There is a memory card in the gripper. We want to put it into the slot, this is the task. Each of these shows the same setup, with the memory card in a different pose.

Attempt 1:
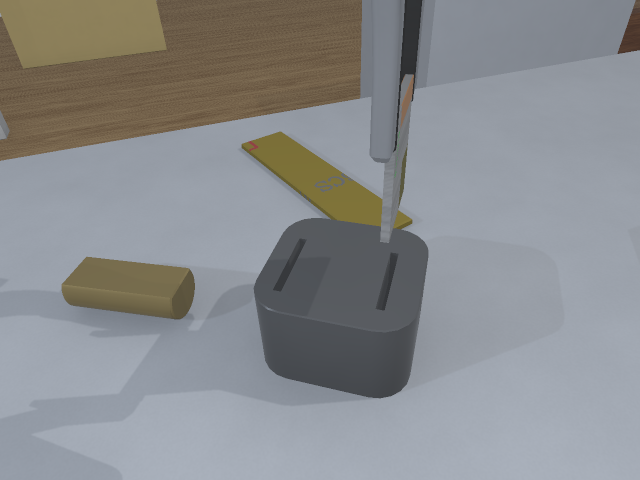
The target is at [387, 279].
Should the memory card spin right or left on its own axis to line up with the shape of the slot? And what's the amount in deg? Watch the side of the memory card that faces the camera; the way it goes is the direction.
0°

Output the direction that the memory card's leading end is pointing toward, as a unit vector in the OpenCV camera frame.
[0.03, 0.79, 0.62]

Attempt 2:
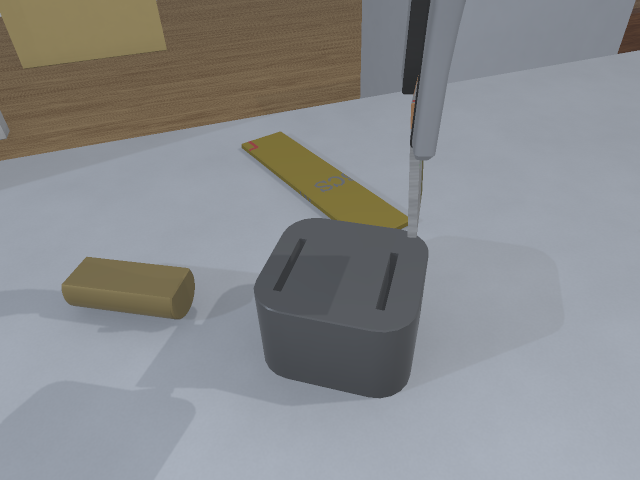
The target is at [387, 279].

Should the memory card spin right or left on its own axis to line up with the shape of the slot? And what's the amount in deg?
Left, 3°

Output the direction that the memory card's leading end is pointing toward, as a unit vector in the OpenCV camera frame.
[0.08, 0.84, 0.54]

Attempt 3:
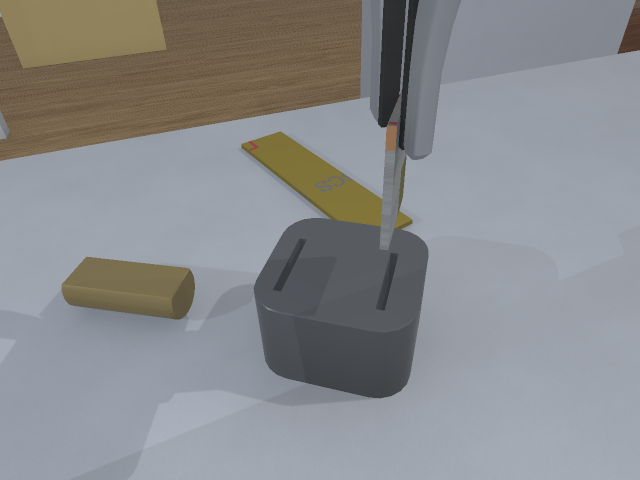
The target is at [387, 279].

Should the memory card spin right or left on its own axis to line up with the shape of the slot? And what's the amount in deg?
0°

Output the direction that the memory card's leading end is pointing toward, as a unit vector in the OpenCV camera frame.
[0.03, 0.79, 0.62]

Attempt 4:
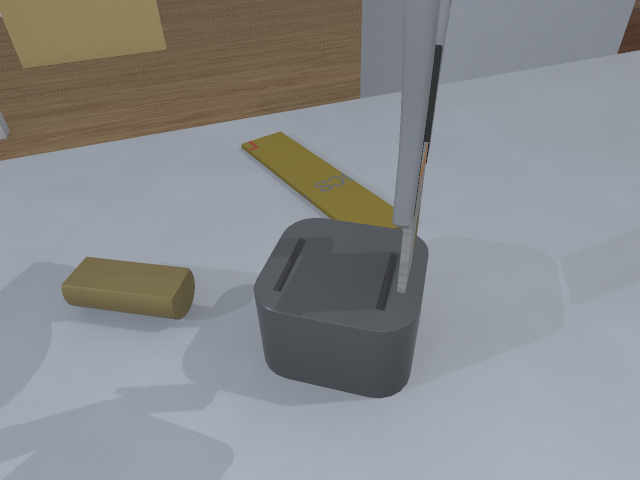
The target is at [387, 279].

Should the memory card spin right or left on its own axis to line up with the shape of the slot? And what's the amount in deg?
0°

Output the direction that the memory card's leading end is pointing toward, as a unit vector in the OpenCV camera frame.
[0.02, 0.81, 0.59]

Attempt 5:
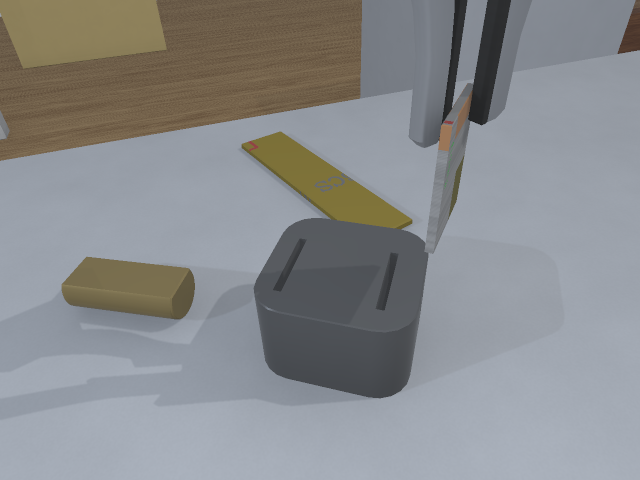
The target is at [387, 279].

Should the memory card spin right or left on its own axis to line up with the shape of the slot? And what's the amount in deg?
Right, 9°

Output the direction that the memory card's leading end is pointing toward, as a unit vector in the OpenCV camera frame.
[0.03, 0.79, 0.62]

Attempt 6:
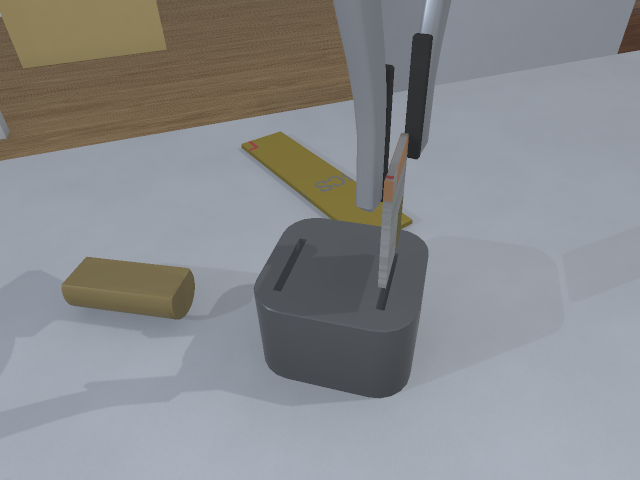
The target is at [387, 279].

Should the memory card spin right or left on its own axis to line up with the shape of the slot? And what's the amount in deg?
0°

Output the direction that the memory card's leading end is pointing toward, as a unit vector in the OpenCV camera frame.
[0.03, 0.79, 0.62]

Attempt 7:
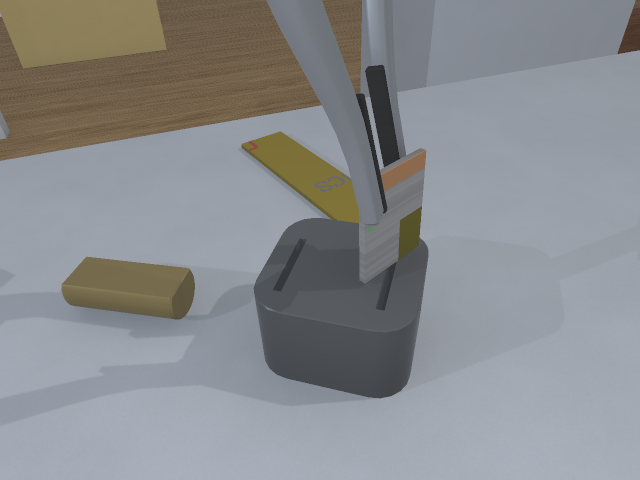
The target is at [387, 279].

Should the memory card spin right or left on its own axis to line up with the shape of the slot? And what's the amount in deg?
Right, 31°

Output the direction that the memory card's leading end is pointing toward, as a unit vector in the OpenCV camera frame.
[0.06, 0.81, 0.59]

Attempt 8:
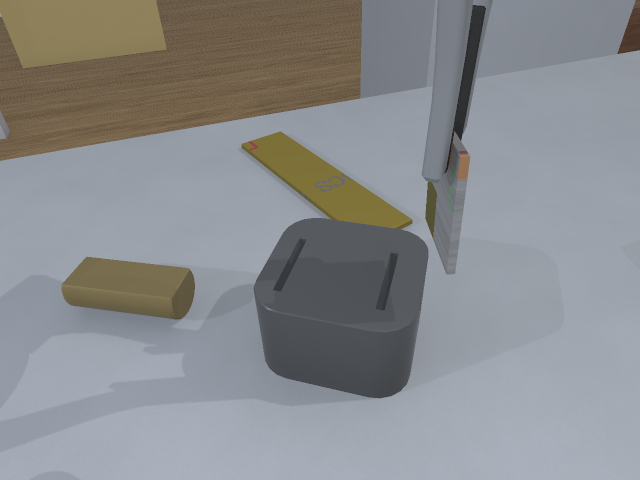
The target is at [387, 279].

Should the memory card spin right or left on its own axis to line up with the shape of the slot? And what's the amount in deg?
Left, 18°

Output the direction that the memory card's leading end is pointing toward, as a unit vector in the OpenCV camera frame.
[0.07, 0.79, 0.61]
